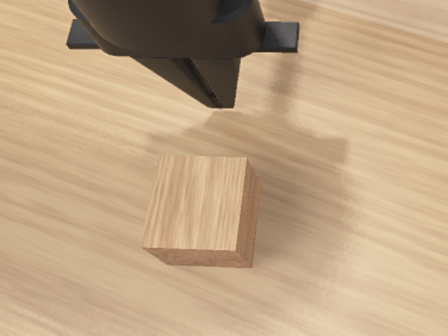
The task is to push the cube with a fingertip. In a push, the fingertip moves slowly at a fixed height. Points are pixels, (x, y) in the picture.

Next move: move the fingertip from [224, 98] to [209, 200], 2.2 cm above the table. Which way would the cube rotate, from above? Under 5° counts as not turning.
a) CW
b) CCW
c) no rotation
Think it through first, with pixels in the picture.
In the picture, it goes mostly down.
The center of mass is at [206, 212].
The push's line passes through the center of mass.
Pushing down, through the center of mass, slides it with almost no turn.
Answer: c
